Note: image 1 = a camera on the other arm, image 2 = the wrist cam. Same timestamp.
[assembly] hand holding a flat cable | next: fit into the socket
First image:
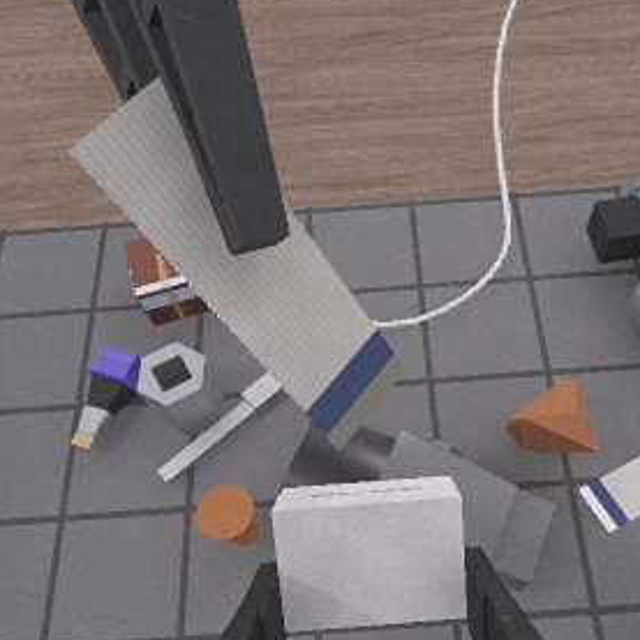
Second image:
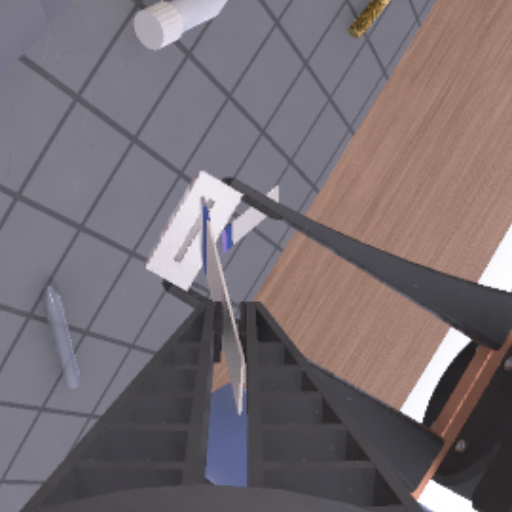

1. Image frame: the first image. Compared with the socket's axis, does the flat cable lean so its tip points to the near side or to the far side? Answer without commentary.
far side

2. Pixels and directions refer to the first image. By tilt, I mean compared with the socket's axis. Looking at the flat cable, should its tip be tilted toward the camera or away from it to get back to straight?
toward

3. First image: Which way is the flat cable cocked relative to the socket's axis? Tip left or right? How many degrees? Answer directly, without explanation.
right, 30°

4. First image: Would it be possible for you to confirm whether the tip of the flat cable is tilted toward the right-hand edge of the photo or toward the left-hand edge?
It is tilted toward the right-hand edge.

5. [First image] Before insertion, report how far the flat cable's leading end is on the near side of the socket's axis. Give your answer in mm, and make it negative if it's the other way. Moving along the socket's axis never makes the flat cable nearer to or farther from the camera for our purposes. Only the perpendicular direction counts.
0.0

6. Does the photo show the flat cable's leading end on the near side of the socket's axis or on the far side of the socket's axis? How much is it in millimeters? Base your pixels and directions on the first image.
0.0 mm

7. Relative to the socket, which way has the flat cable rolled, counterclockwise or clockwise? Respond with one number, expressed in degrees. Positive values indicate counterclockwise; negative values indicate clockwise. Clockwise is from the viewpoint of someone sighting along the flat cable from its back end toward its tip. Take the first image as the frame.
35

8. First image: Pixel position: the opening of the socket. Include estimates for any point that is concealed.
(366, 491)

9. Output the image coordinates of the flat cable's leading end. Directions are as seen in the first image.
(372, 408)

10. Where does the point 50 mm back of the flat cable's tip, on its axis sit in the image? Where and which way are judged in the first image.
(173, 161)

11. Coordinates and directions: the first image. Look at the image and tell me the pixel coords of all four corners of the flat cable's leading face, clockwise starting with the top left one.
(402, 368), (406, 368), (340, 449), (337, 448)

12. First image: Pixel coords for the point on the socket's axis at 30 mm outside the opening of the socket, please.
(353, 329)

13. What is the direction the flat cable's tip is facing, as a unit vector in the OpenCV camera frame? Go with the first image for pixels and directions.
[0.54, 0.63, 0.56]

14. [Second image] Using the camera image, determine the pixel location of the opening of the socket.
(194, 230)

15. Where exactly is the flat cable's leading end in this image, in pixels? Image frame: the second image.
(202, 224)

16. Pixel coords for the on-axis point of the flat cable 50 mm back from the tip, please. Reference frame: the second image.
(234, 360)

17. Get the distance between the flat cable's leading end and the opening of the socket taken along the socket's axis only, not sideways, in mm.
15.7 mm

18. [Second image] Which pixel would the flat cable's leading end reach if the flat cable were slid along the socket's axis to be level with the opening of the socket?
(198, 223)

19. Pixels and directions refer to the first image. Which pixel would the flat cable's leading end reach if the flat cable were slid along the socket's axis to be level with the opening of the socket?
(378, 490)
